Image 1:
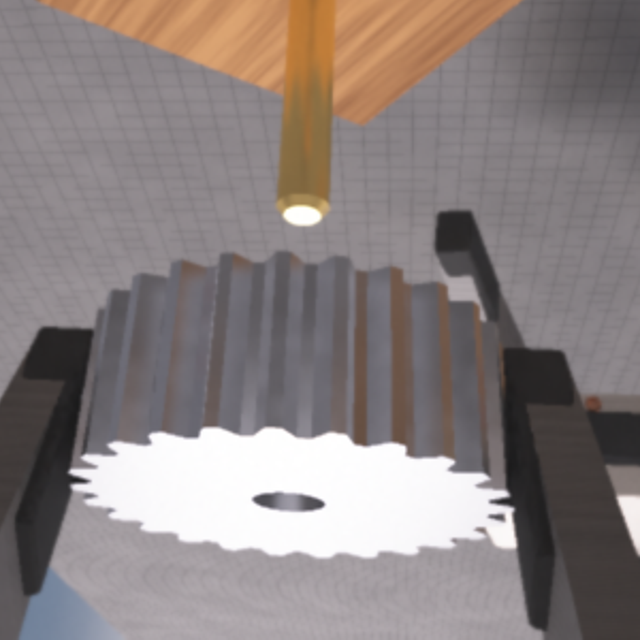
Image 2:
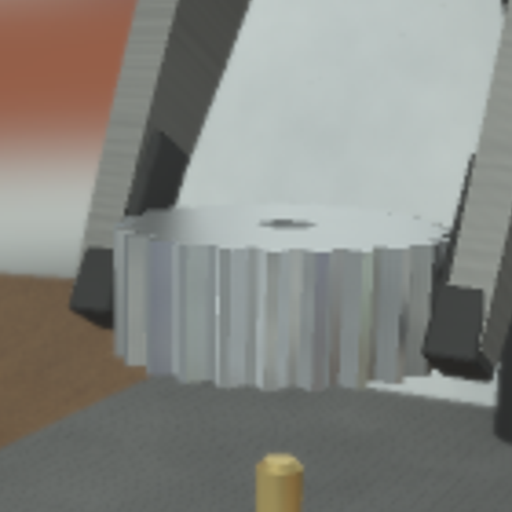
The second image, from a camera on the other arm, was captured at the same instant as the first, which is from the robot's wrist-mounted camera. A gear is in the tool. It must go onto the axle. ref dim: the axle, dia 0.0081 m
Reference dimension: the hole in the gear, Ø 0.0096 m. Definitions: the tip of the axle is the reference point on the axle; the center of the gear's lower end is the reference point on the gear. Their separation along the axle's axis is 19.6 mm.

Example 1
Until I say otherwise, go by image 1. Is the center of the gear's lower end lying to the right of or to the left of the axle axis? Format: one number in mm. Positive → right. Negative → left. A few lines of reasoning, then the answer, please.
Leading end at (296, 342), axle at (302, 215)
Gap along the axis ≈ 19.6 mm
Pushed straight on, it lands at (302, 215)
Its miss has a component of 0.0 px right
Scale that way ≈ 6.69 px/mm
Offset = 0.0 / 6.69 = 0.0 mm
Answer: 0.0
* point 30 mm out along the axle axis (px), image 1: (292, 419)
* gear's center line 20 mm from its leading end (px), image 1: (288, 496)
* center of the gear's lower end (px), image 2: (283, 347)
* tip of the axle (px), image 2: (280, 459)
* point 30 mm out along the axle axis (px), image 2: (285, 286)
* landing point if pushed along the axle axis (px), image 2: (280, 459)
